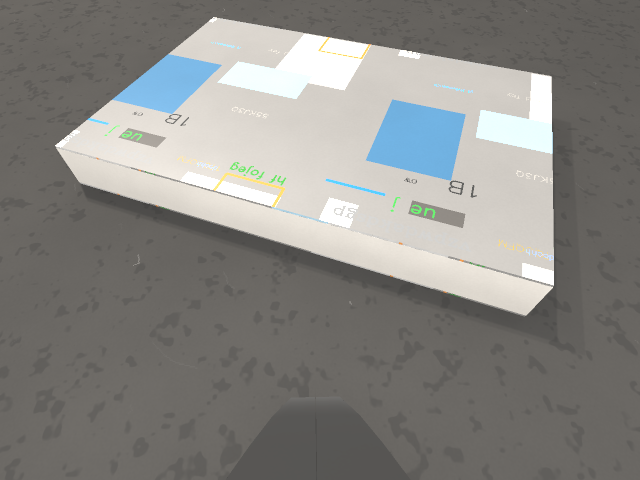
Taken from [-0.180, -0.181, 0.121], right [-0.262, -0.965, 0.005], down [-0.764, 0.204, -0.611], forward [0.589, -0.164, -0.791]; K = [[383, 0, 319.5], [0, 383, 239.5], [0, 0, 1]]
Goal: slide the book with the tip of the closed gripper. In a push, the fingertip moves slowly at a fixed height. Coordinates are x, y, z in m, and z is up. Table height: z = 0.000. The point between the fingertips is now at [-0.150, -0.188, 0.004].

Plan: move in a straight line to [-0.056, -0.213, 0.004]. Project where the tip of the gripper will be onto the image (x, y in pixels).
[315, 172]

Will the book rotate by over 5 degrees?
No

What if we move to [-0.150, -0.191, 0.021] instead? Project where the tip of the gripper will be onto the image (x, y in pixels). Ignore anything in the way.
[327, 381]
